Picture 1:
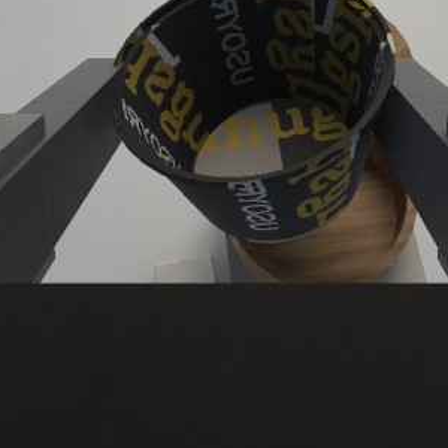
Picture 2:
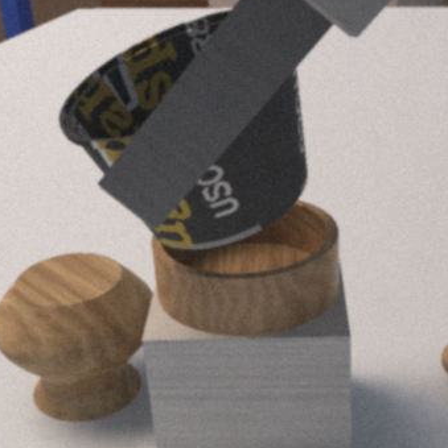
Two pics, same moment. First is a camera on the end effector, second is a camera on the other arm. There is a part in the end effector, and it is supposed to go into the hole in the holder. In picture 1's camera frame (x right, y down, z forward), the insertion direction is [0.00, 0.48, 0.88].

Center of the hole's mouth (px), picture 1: [320, 192]
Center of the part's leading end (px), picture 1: [275, 165]
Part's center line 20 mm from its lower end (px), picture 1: [261, 115]
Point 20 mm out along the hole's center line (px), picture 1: [327, 165]
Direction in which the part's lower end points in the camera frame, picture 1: [0.18, 0.67, 0.72]
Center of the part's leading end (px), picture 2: [226, 196]
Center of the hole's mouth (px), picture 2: [243, 233]
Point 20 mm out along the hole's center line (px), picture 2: [238, 167]
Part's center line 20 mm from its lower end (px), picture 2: [199, 132]
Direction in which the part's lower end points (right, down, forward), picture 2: [0.39, 0.77, 0.51]
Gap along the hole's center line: 17.1 mm
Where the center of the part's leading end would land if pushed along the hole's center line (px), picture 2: [231, 254]
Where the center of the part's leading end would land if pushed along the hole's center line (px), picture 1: [273, 188]

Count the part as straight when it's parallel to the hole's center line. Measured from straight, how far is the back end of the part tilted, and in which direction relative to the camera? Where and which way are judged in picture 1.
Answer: 12°, away from the camera

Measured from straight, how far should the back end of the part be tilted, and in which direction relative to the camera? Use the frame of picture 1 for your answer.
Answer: 12°, toward the camera

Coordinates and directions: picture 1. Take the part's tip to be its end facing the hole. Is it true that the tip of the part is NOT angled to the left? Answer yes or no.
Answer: yes

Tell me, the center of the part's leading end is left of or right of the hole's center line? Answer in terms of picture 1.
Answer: Left
